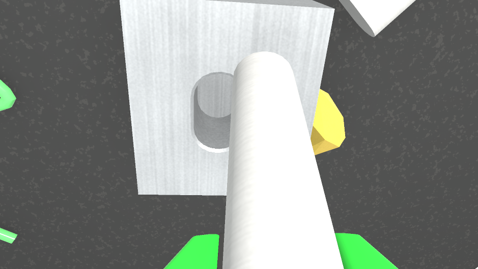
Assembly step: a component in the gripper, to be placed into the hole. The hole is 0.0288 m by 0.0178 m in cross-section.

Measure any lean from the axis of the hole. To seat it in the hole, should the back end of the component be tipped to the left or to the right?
right

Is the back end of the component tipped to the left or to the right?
left

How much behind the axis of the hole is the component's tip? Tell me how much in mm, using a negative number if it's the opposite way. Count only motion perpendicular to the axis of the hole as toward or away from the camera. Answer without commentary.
-9.7

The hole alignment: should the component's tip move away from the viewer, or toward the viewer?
Away

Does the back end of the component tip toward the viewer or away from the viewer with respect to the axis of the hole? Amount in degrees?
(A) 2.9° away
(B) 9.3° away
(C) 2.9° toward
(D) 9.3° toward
B

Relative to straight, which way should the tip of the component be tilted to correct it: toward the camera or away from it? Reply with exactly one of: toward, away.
away

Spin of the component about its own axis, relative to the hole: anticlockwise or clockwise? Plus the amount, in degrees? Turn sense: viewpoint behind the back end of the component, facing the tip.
5.5° anticlockwise

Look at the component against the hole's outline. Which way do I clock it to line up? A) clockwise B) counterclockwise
A
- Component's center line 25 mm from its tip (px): [267, 151]
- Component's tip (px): [262, 96]
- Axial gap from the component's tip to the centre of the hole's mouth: 14.2 mm

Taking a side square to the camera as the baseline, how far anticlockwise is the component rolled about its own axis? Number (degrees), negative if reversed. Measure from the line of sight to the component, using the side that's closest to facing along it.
-5.4
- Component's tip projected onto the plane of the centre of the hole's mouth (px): [257, 81]
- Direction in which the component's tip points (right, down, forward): [0.01, -0.62, 0.79]
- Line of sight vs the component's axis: 31.1°
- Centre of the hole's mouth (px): [219, 114]
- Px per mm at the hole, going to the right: 2.9
